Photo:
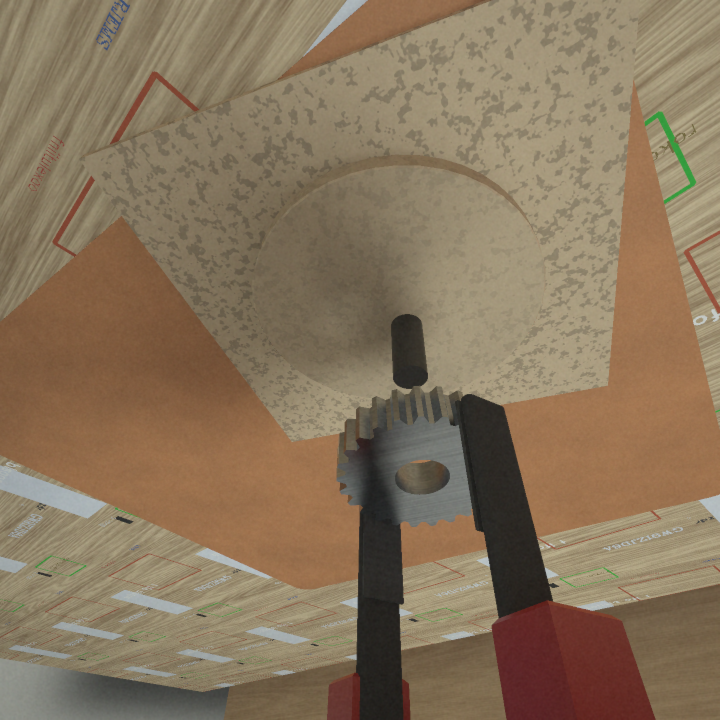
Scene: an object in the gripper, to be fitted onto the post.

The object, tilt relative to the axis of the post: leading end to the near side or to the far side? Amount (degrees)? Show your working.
Leading end at (418, 446)
10 mm back along its center line: (421, 471)
If it were straight, that would be at (420, 474)
The difference has a component of 2.3 px to the near side
At about 1.75 px/mm, that's 2.3 / 1.75 = 1.3 mm
Its tail end leans asin(1.3 / 10) = 7° that way, so its leading end points to the far side
Answer: Far side, 7°

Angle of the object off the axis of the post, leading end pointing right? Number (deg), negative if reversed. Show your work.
Leading end at (418, 446)
10 mm back along its center line: (421, 471)
If it were straight, that would be at (420, 474)
The difference has a component of 1.3 px right
At about 3.37 px/mm, that's 1.3 / 3.37 = 0.4 mm
Its tail end leans asin(0.4 / 10) = 2° that way, so its leading end points left
Answer: -2

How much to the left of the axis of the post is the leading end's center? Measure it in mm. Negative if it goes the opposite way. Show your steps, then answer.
Leading end at (418, 446), post at (410, 377)
Gap along the axis ≈ 30.0 mm
Pushed straight on, it lands at (412, 376)
Its miss has a component of 2.1 px right
Scale that way ≈ 2.78 px/mm
Offset = 2.1 / 2.78 = 0.8 mm
Answer: -0.8

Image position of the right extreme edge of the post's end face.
(428, 376)

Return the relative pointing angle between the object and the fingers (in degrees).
8°

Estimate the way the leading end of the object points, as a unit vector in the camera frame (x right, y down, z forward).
[0.00, -0.61, 0.79]
